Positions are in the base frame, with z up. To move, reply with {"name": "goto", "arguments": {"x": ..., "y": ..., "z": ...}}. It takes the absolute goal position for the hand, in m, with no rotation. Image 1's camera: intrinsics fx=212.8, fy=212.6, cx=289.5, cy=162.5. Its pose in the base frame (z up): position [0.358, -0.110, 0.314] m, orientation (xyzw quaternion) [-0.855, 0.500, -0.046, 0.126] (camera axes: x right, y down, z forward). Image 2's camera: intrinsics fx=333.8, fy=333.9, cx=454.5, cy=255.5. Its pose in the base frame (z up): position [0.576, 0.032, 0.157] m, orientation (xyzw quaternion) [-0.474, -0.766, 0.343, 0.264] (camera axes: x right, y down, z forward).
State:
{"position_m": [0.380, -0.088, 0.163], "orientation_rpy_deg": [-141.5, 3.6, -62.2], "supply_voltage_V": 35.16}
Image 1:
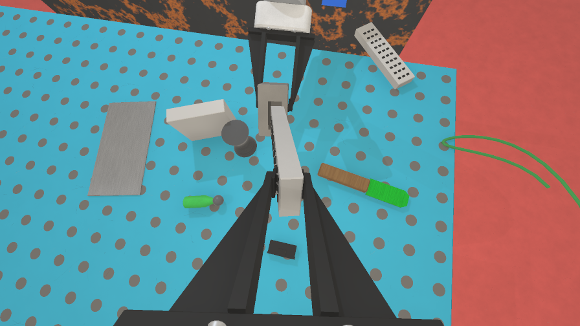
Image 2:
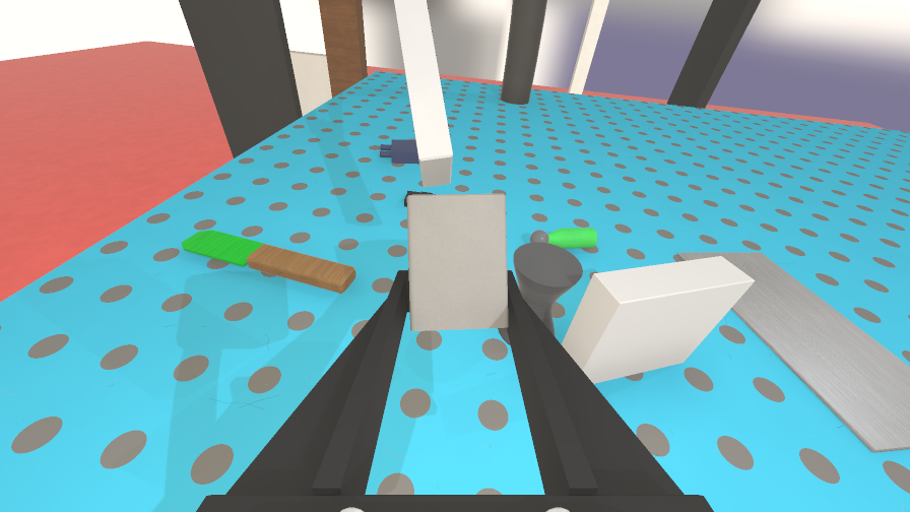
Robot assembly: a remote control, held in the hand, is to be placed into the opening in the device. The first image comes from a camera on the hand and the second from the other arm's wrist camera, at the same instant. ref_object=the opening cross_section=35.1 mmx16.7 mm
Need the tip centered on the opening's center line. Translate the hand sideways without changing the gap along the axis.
{"name": "goto", "arguments": {"x": 0.379, "y": -0.084, "z": 0.164}}
